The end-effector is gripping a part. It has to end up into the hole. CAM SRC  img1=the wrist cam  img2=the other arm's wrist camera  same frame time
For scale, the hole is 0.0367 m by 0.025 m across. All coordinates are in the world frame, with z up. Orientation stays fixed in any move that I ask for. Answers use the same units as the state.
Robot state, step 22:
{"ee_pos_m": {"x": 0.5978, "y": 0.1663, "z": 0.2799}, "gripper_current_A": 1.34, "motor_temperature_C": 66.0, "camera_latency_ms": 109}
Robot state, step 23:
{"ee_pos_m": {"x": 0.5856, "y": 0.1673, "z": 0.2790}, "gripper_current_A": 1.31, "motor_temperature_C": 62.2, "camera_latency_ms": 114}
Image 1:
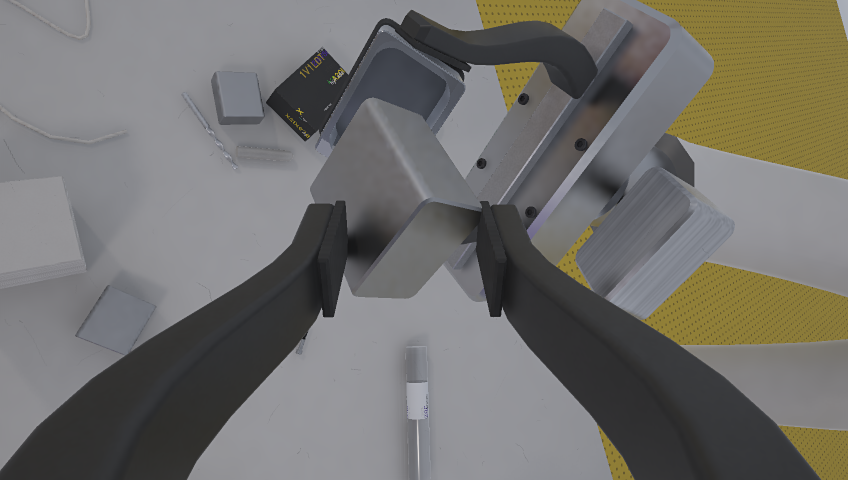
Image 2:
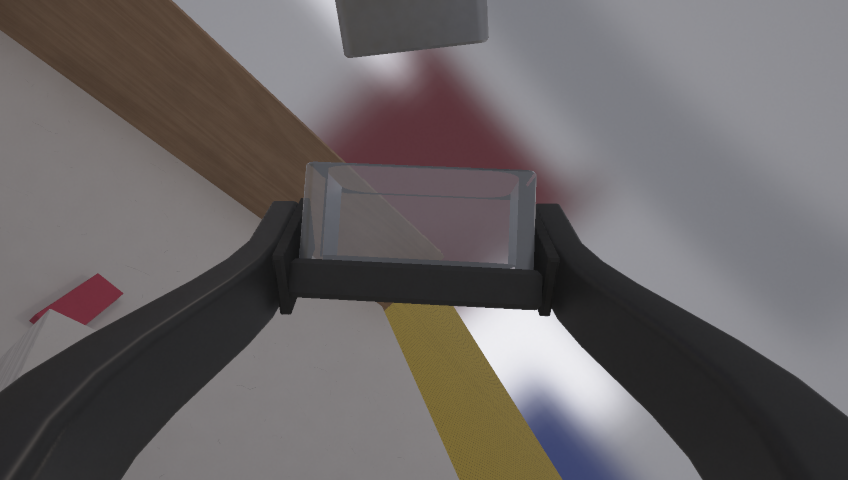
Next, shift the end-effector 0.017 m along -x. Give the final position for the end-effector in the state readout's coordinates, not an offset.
{"x": 0.5686, "y": 0.1673, "z": 0.2790}
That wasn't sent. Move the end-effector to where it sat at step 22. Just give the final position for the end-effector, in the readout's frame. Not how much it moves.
{"x": 0.5978, "y": 0.1663, "z": 0.2799}
